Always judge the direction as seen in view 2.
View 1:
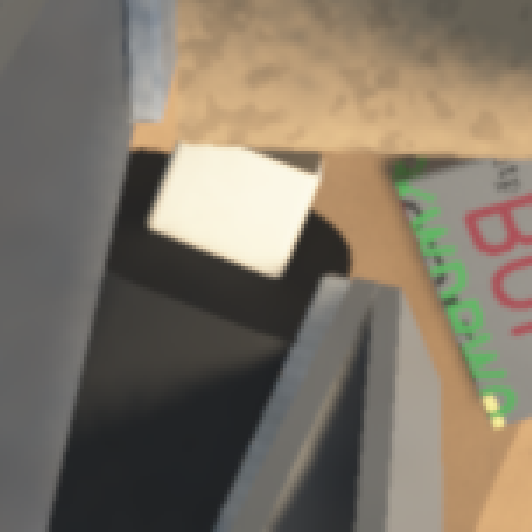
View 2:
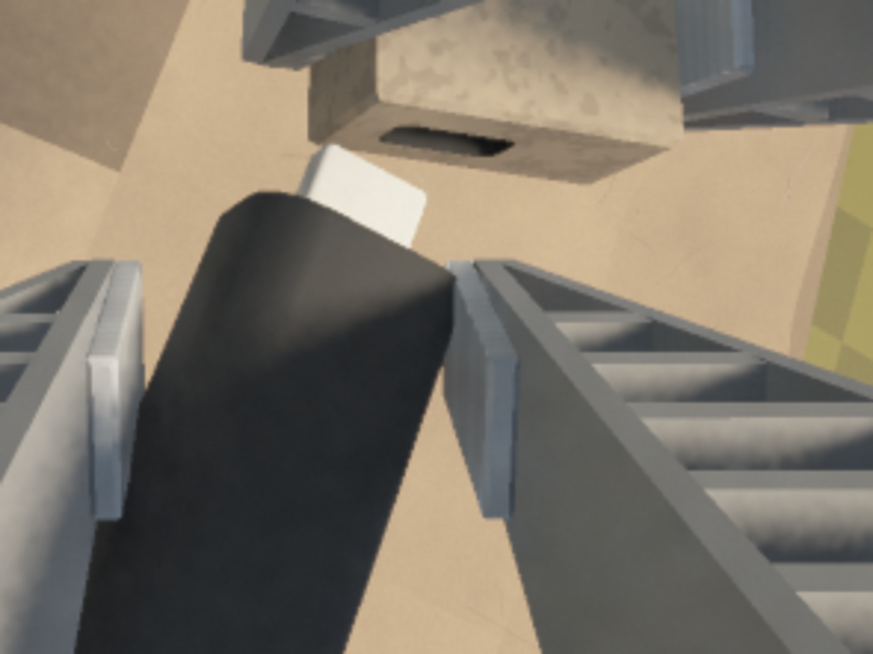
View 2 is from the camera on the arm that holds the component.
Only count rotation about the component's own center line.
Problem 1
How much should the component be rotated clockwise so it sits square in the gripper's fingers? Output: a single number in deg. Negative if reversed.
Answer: -22
